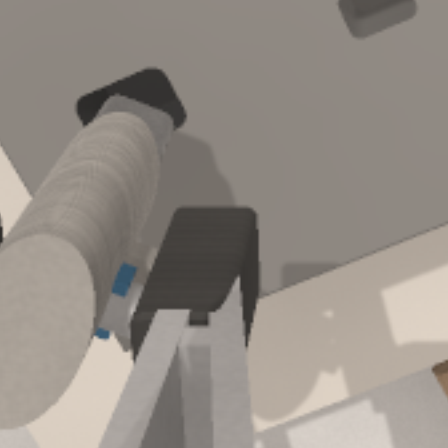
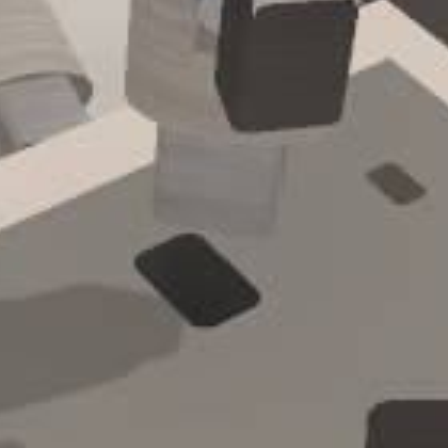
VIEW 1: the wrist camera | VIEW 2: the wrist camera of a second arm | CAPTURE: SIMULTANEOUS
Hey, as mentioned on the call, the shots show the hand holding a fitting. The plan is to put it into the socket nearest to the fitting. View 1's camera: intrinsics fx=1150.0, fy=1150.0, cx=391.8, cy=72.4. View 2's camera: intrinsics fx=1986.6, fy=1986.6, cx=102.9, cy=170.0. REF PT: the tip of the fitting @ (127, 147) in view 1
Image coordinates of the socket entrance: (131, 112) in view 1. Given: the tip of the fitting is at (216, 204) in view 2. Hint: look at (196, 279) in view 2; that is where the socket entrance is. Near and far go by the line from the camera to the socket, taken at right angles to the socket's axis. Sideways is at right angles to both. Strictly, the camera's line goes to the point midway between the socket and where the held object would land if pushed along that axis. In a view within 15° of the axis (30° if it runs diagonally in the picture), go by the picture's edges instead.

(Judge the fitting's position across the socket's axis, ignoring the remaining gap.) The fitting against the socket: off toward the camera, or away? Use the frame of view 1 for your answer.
toward the camera

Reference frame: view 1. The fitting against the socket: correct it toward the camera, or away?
away

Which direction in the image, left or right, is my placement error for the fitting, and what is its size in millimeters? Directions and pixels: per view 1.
Right, 2 mm

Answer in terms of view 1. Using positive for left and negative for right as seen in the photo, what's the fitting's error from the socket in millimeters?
-2 mm

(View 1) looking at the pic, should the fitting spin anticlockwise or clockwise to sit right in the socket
clockwise

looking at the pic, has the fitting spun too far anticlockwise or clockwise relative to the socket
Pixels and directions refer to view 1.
anticlockwise

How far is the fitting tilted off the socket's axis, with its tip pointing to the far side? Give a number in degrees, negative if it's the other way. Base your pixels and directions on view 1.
0

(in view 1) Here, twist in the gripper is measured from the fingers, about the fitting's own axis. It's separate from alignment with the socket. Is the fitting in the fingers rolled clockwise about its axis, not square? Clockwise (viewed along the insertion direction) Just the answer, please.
yes
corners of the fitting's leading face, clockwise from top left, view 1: (111, 91), (176, 117), (143, 201), (79, 177)
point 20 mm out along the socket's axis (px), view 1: (96, 170)
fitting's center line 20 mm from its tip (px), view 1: (88, 217)
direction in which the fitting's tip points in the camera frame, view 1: [0.00, -0.33, 0.94]
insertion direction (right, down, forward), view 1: [0.00, -0.33, 0.94]
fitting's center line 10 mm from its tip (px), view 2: (224, 134)
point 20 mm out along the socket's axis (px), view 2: (210, 146)
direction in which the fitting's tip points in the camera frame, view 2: [-0.04, 0.75, 0.66]
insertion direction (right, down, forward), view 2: [-0.04, 0.75, 0.66]
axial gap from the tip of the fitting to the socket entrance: 14 mm
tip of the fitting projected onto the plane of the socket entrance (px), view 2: (206, 295)
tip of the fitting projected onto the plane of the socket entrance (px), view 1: (149, 108)
